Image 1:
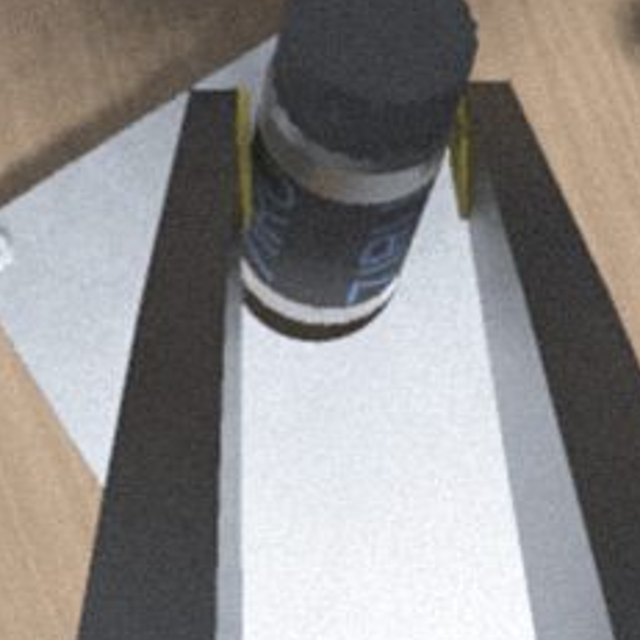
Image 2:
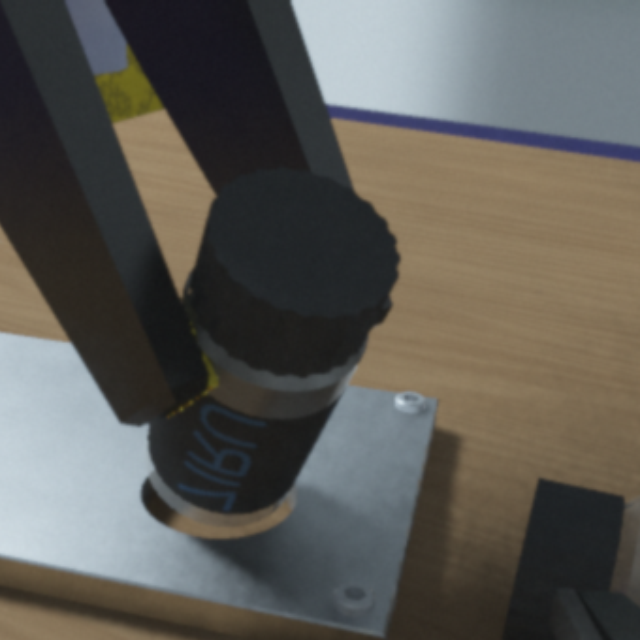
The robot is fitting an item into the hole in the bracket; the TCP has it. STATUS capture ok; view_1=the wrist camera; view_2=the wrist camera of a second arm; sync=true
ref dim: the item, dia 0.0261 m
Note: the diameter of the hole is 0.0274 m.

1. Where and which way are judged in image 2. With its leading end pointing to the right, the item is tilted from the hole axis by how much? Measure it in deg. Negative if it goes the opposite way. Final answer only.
-10.9

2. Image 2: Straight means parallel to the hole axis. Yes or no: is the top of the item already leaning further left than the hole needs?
no

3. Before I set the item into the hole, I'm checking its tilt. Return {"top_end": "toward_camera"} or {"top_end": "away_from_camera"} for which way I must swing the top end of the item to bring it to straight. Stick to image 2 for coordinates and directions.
{"top_end": "away_from_camera"}

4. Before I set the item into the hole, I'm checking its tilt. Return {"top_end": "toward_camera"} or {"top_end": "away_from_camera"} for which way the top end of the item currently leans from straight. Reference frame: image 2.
{"top_end": "toward_camera"}

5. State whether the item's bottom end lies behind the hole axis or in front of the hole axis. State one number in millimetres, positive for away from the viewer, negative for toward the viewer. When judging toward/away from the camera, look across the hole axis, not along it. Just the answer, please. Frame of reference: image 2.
+0.1
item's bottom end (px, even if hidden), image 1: (316, 255)
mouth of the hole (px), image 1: (315, 256)
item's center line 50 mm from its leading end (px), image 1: (375, 49)
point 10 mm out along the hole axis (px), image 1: (315, 251)
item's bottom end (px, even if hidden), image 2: (218, 464)
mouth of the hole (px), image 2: (219, 491)
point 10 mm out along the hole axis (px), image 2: (219, 442)
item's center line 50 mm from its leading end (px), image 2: (295, 266)
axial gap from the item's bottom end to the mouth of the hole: 5.5 mm
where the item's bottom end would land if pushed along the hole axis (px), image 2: (217, 491)
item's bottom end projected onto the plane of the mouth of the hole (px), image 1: (315, 257)
